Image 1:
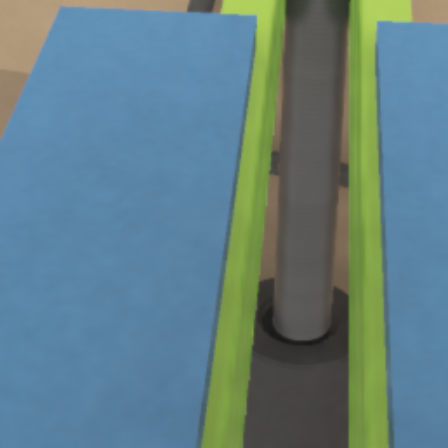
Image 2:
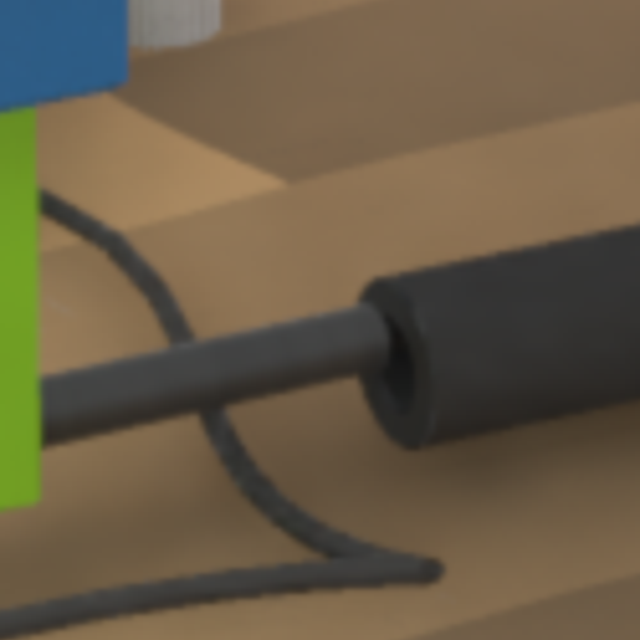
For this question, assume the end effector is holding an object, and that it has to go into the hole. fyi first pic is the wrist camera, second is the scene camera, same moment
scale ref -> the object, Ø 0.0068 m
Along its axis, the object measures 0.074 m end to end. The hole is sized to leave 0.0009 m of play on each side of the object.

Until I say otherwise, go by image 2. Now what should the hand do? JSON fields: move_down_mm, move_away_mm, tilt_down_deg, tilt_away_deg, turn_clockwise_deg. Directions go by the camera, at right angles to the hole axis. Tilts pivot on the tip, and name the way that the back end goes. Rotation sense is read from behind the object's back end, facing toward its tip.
{"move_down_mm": 3.0, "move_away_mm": 1.3, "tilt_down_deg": -1, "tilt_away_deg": 5, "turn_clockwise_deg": 0}
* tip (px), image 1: (302, 321)
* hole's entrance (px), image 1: (298, 318)
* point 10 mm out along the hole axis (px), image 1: (308, 249)
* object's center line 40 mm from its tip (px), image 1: (317, 17)
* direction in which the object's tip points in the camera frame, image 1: [-0.07, 0.92, 0.39]
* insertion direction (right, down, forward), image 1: [-0.15, 0.92, 0.36]
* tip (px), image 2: (370, 337)
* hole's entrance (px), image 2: (391, 364)
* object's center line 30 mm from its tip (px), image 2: (97, 400)
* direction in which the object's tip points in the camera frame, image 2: [0.92, -0.19, 0.34]
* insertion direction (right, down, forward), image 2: [0.95, -0.19, 0.26]
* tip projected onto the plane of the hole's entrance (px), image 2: (390, 333)
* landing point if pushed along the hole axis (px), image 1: (299, 336)

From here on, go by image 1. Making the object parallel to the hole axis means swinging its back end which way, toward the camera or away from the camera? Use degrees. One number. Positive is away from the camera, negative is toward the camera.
1.8

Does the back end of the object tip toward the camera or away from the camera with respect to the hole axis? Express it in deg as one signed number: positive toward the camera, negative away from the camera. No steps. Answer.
1.8
